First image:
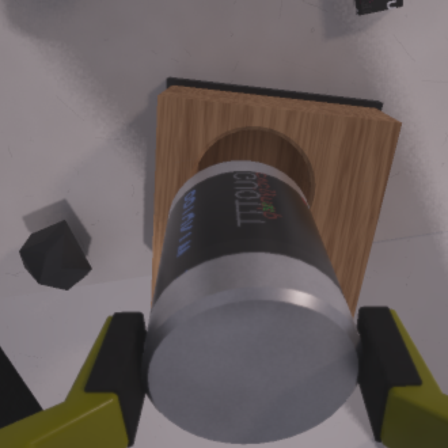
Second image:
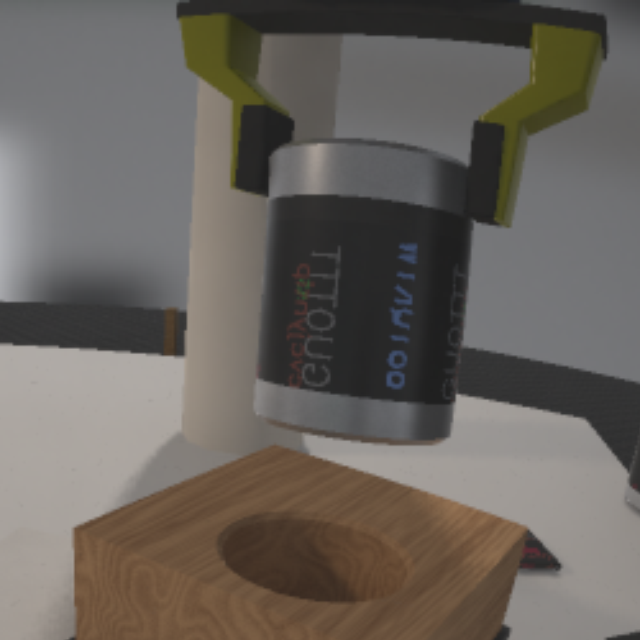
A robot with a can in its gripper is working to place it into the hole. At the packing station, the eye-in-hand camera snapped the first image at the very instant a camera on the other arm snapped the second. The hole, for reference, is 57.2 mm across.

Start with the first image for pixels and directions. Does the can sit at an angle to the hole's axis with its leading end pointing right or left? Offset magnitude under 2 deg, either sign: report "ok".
Left

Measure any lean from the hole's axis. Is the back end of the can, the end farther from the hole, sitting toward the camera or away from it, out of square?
Away from it

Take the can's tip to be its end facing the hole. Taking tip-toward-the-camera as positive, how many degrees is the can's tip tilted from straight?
7.3 degrees

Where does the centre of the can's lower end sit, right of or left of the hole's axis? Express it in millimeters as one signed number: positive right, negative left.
-6

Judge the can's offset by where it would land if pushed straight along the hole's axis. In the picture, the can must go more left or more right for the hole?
More right
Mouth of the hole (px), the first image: x=252, y=189
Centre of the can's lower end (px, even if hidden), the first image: x=239, y=223
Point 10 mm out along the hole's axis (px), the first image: x=252, y=196
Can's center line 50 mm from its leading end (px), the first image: x=247, y=310
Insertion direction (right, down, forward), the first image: [0.00, -0.39, 0.92]
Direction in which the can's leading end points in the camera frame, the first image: [-0.06, -0.50, 0.86]
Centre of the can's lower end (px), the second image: x=351, y=426
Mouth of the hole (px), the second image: x=316, y=551
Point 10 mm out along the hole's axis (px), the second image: x=320, y=521
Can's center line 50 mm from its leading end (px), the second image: x=368, y=249
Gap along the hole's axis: 41 mm
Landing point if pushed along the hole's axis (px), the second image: x=333, y=556
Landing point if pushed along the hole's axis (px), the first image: x=240, y=189

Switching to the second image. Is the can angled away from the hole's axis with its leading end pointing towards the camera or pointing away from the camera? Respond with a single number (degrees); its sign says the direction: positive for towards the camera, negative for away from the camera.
8.0

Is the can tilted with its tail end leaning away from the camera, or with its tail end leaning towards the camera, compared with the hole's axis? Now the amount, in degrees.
Away, 8.0 deg
